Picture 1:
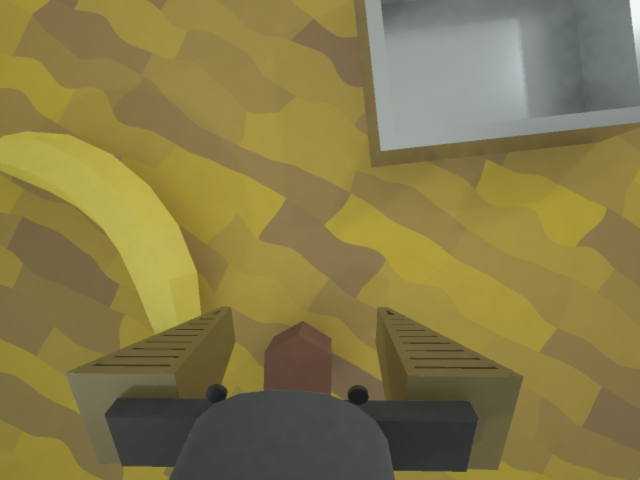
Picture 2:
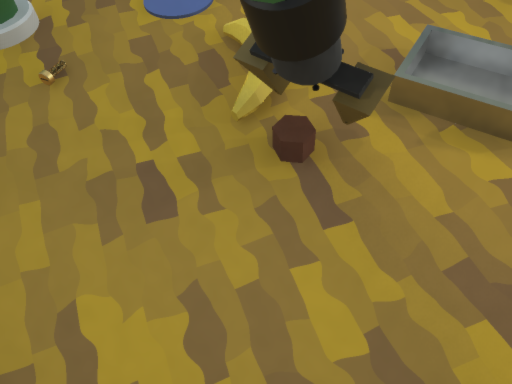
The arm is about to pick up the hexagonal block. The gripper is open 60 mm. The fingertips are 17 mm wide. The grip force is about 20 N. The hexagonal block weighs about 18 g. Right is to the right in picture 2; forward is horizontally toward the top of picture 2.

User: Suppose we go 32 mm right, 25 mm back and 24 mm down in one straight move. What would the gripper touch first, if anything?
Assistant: The hexagonal block
